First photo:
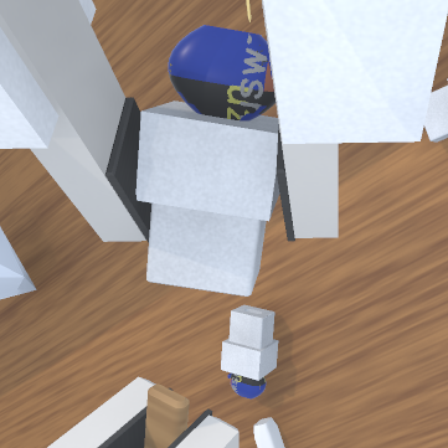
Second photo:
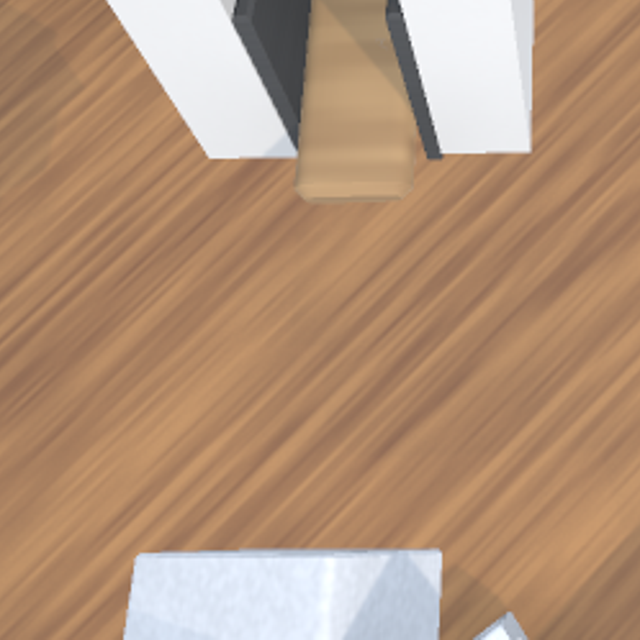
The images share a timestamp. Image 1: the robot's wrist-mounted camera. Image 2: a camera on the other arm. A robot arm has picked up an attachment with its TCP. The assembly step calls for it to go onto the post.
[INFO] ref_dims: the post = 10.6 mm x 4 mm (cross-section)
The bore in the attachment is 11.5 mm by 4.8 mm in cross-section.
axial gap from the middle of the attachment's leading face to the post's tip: 0.0286 m
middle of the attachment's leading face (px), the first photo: [206, 275]
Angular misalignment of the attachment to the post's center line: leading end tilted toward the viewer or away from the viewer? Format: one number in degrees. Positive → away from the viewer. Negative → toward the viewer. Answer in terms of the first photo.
0
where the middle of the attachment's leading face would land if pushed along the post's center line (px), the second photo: [319, 212]
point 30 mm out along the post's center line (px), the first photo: [178, 268]
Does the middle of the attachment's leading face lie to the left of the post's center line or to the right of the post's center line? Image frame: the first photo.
right
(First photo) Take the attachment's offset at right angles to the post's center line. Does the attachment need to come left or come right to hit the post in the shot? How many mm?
Left, 5.7 mm
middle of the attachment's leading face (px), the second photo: [291, 551]
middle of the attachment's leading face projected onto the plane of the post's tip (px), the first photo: [195, 391]
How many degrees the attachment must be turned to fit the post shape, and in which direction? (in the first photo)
27° clockwise
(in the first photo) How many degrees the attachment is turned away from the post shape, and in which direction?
27° counterclockwise
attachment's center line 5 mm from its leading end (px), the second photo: [284, 619]
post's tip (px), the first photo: [168, 392]
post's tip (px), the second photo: [353, 199]
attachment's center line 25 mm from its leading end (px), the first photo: [218, 160]
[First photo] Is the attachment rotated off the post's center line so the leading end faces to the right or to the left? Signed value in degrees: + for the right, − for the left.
-1
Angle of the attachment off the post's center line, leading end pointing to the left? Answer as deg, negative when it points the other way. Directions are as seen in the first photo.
1
